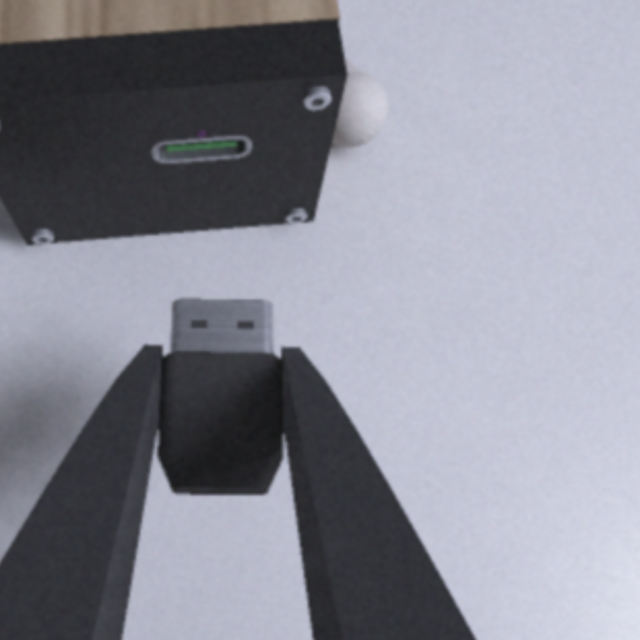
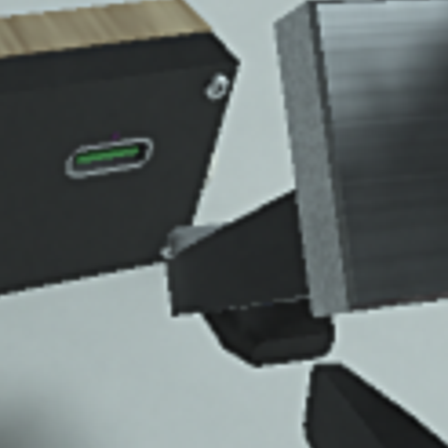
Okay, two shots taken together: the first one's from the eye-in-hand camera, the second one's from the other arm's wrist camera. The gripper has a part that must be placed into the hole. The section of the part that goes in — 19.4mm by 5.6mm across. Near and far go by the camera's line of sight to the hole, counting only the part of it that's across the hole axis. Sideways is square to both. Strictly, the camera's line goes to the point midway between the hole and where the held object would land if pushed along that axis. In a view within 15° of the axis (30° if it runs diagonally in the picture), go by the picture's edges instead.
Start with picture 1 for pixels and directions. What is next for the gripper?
Tilt the part's tail end 5.8° right and 4.2° away from the camera, pivoting on its tip. Shift the part 1.2 mm left and 9.8 mm away from the camera. Then slide it straight in.

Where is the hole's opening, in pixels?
(202, 149)

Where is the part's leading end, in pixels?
(222, 305)

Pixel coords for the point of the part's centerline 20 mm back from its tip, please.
(221, 403)

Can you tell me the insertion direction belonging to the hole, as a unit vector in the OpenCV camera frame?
[-0.09, -0.95, 0.29]

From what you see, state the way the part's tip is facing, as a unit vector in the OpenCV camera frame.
[0.01, -0.93, 0.36]

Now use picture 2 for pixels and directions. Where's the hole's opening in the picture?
(110, 157)

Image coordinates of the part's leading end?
(210, 234)

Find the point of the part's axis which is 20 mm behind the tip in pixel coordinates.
(253, 295)

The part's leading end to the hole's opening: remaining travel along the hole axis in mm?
41.3 mm

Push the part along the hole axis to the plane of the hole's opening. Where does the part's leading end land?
(121, 120)

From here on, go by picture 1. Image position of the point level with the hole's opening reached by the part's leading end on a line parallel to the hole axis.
(205, 122)

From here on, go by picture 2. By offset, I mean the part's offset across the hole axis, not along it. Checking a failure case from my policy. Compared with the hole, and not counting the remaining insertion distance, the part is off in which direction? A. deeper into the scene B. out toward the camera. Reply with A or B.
B

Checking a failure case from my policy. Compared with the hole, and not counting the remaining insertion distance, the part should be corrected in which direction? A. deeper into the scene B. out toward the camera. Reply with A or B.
A
